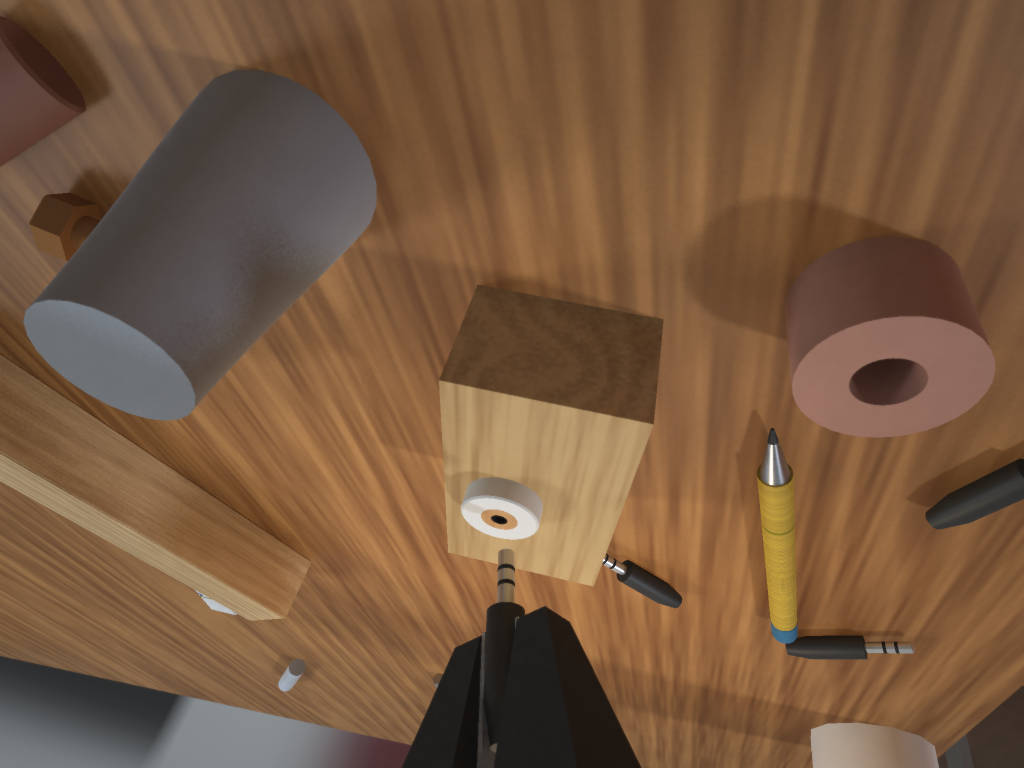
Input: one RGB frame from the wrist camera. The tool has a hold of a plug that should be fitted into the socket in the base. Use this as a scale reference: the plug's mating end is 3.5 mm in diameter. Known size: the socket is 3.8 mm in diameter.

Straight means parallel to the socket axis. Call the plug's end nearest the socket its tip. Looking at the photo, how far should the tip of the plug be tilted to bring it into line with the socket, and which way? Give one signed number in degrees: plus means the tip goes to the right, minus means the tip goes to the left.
11°
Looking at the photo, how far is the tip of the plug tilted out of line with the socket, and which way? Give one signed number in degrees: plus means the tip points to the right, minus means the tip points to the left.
-11°
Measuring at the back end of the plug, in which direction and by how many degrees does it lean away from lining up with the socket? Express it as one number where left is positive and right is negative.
-11°
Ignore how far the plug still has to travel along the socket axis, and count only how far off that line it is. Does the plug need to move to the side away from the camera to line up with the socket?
Yes
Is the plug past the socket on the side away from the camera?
No
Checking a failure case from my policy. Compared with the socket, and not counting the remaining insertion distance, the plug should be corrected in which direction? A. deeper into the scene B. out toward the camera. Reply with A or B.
A
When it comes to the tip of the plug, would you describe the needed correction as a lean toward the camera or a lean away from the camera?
Toward
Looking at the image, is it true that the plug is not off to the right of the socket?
No
